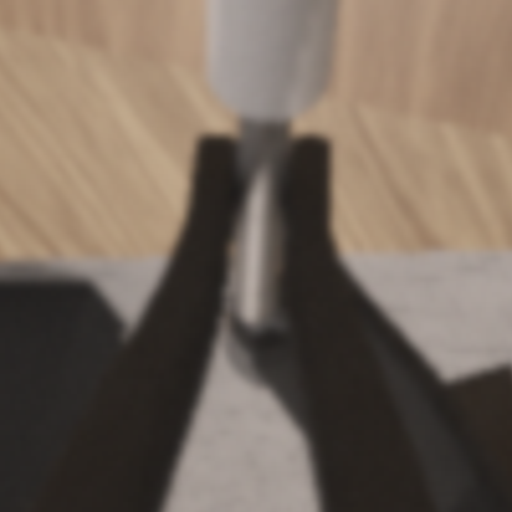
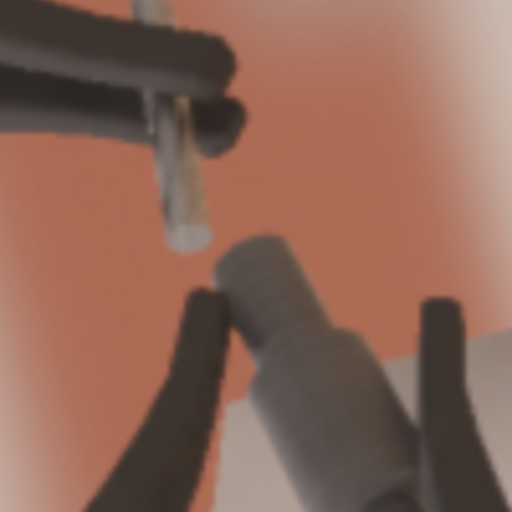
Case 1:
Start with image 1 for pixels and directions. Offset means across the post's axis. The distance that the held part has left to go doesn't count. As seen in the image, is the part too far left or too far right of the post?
Too far right

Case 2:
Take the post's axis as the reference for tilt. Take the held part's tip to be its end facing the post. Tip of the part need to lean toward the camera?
No

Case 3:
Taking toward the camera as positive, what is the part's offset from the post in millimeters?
-6.8 mm

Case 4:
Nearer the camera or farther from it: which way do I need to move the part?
Nearer the camera.

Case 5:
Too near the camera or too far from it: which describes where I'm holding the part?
Too far from it.

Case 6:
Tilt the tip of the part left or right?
Left
